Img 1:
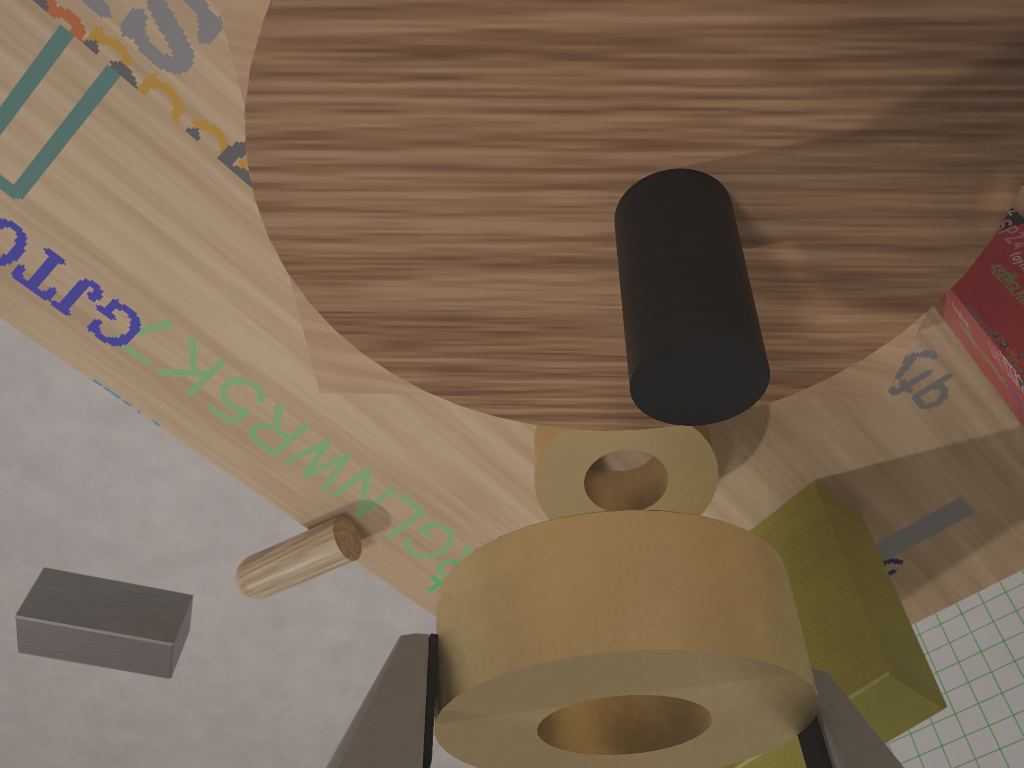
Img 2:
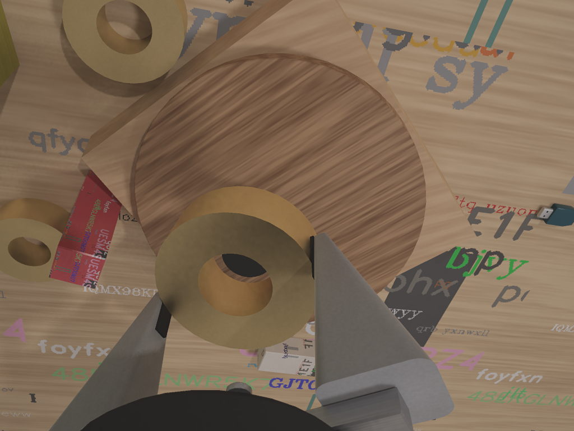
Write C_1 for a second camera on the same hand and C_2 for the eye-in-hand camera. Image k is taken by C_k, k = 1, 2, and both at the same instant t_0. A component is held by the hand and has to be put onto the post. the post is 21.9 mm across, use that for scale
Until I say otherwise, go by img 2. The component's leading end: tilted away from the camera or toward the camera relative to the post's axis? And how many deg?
Toward, 2°

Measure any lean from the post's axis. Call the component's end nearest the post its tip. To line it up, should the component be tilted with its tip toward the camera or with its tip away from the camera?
Tilt it 2° with its tip away from the camera.

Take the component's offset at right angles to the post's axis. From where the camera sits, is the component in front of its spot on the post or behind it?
in front

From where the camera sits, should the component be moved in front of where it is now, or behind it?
behind
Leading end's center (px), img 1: (610, 599)
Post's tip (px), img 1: (699, 383)
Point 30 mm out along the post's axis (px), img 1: (725, 551)
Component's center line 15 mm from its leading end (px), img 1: (621, 701)
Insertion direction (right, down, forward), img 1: [0.01, -0.76, 0.65]
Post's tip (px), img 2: (247, 255)
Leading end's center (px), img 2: (246, 254)
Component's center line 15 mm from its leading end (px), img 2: (237, 279)
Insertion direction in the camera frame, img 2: [0.08, -0.45, 0.89]
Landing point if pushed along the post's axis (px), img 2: (258, 213)
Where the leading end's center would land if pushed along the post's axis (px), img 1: (599, 433)
